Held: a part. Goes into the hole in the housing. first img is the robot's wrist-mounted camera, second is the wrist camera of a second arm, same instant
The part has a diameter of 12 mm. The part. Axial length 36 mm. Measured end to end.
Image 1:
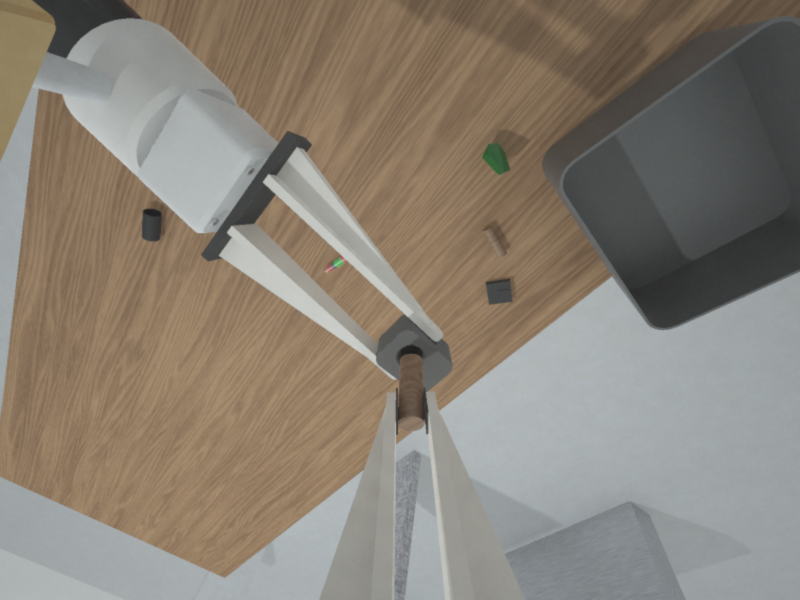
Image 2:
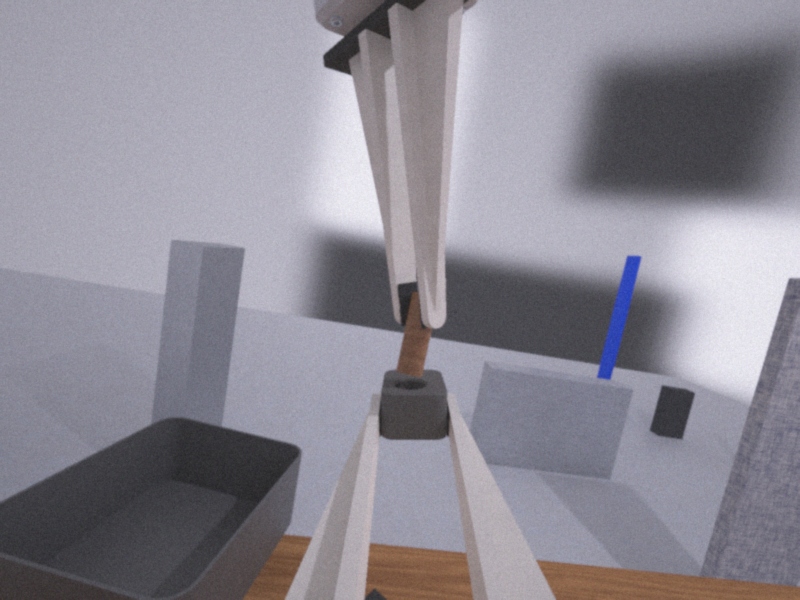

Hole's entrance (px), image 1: [410, 357]
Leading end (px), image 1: [411, 361]
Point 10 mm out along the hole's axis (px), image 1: [410, 368]
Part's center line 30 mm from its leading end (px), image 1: [411, 411]
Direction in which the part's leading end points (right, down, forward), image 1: [0.02, -0.64, 0.77]
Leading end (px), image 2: [409, 373]
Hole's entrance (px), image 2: [410, 383]
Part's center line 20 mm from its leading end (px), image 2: [418, 329]
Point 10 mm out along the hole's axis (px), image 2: [410, 362]
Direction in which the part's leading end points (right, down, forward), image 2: [-0.21, 0.97, -0.08]
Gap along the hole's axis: 5 mm
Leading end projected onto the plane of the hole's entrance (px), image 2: [409, 383]
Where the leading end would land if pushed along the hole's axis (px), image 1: [411, 356]
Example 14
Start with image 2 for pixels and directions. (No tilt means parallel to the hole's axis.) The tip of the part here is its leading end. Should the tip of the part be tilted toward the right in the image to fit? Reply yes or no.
yes
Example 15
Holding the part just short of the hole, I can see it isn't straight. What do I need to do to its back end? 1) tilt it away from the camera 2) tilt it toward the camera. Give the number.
2
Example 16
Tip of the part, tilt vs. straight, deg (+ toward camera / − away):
11°
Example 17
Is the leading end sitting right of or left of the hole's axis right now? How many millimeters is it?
Left, 1 mm
